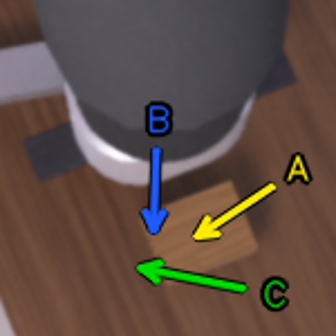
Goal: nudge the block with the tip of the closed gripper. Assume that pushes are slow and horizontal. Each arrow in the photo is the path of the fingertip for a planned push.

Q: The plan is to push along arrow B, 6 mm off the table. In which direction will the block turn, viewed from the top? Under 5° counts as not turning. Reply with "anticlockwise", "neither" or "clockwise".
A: anticlockwise
